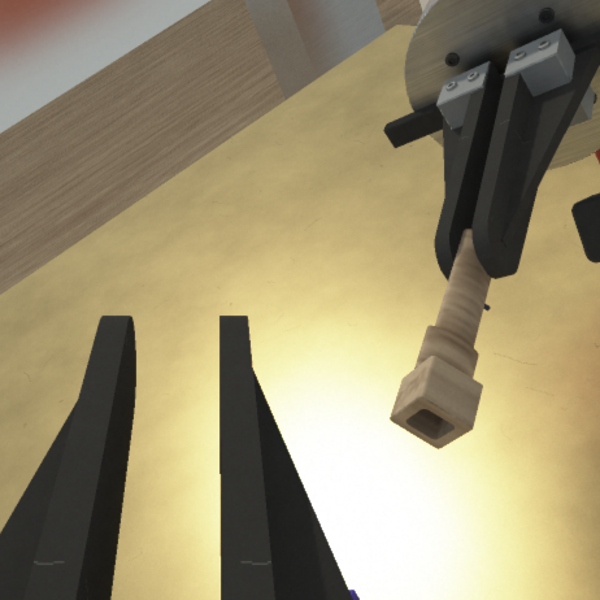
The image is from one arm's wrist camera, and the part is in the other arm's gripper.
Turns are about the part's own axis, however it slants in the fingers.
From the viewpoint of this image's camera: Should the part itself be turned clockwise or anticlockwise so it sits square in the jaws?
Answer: clockwise
